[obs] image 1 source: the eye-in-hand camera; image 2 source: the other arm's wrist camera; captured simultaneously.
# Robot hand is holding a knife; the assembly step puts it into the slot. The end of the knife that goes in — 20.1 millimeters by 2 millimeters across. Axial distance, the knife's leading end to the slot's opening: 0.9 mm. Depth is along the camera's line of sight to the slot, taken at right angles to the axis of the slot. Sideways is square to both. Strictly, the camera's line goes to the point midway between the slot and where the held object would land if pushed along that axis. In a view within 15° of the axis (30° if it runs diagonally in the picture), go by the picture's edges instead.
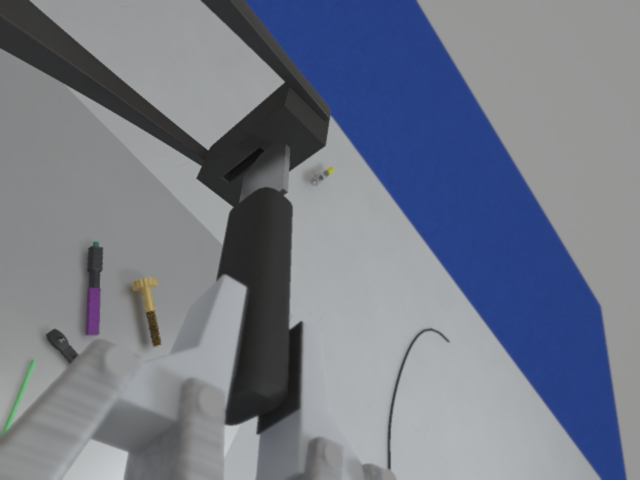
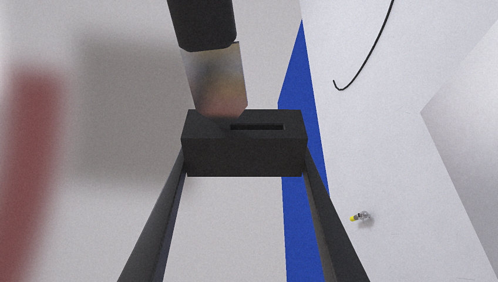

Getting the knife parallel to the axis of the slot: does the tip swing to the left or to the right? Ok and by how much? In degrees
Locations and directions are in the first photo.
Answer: Right, 5.3°
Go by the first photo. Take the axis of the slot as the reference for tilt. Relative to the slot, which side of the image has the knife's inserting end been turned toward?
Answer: Left
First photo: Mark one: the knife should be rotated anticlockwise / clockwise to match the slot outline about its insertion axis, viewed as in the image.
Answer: anticlockwise
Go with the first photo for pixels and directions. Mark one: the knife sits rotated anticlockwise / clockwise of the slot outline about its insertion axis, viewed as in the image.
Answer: clockwise
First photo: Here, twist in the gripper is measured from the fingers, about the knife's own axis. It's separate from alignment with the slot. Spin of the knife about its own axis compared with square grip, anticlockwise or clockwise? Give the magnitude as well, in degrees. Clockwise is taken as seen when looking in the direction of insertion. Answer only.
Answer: Clockwise, 7.0°
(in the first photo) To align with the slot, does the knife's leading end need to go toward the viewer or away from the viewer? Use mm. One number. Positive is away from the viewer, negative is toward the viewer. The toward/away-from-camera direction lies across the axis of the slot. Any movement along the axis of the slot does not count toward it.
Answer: 11.0
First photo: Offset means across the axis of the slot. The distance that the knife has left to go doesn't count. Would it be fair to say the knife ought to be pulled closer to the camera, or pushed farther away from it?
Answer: pushed
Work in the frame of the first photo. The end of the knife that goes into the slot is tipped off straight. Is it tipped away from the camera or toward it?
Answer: away
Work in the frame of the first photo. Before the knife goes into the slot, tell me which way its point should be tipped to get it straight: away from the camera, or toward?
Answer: Toward
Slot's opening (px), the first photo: (243, 166)
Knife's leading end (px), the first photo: (267, 150)
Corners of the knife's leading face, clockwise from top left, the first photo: (260, 154), (273, 144), (275, 146), (262, 156)
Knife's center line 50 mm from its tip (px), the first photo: (256, 251)
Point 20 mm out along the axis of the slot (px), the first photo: (231, 202)
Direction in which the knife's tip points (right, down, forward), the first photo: [-0.02, -0.69, 0.73]
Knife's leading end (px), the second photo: (225, 123)
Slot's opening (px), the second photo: (256, 126)
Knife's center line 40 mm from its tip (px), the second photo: (204, 20)
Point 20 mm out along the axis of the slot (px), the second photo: (258, 81)
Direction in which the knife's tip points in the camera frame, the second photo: [0.12, 0.79, 0.60]
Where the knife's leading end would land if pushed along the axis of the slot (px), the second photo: (225, 125)
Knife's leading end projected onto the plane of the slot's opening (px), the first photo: (268, 148)
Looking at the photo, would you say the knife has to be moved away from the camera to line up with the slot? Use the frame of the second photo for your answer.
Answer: No
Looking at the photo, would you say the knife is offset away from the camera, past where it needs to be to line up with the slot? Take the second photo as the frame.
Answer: Yes
